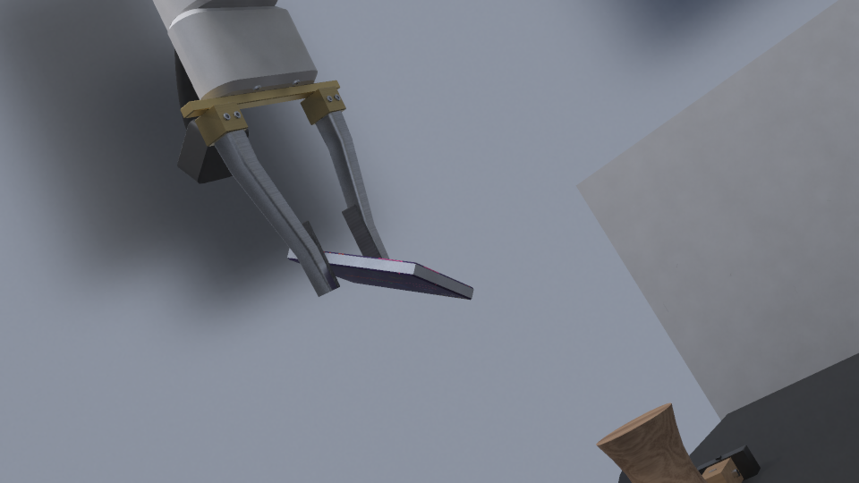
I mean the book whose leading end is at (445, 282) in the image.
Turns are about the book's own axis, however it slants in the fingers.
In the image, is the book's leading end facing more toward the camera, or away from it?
Toward
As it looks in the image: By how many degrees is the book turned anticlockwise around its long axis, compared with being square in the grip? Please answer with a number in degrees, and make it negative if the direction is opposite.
-28.7
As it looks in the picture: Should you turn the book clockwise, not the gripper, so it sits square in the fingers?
No
